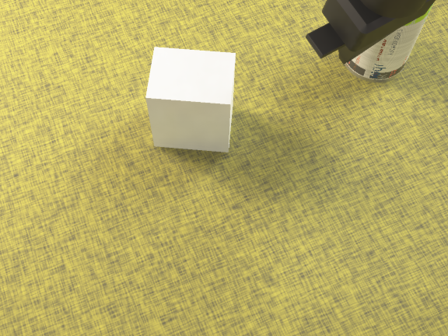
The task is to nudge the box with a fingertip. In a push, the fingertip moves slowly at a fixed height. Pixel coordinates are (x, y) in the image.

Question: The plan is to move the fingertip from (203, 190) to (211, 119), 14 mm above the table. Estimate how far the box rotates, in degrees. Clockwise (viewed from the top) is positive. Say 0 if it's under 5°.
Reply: -38
